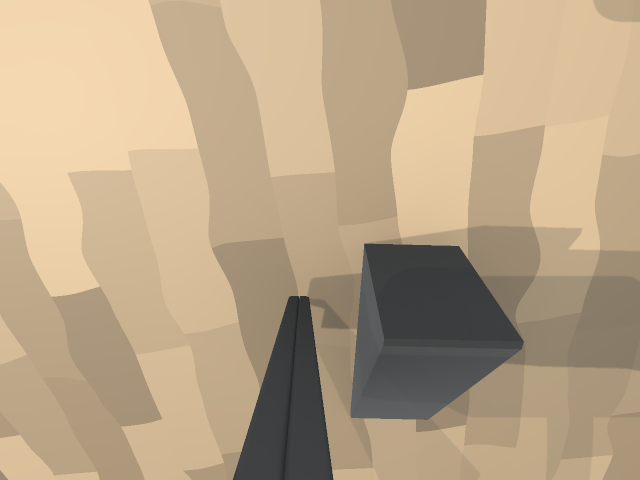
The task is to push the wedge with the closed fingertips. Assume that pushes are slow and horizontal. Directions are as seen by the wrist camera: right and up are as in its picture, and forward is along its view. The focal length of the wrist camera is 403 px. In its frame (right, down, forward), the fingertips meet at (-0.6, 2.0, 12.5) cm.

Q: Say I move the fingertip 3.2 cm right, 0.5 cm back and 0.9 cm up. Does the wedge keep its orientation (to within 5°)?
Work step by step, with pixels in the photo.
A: The push goes from (299, 305) to (406, 277).
In the photo, it goes mostly right.
The center of mass is at (411, 343). Projected to the push's height, it's at (405, 325).
The push's line passes above the center of mass.
Pushing right, above the center of mass, turns it clockwise.
Answer: No.

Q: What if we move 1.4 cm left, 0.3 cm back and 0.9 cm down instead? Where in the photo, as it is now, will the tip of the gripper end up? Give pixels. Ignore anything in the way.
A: (252, 337)

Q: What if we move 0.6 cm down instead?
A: (299, 323)

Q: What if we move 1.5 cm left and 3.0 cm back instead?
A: (230, 325)

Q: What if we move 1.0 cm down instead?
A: (299, 337)
